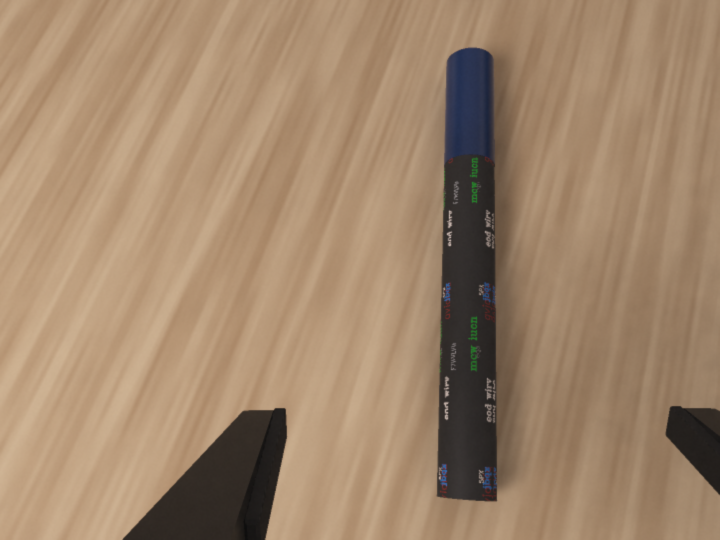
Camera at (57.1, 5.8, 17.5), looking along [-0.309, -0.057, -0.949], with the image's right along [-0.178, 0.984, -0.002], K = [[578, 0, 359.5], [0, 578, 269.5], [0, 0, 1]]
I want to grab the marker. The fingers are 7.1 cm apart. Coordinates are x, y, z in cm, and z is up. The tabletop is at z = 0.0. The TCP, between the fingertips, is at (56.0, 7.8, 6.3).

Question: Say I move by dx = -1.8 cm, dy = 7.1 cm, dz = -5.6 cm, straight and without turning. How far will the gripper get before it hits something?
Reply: All the way
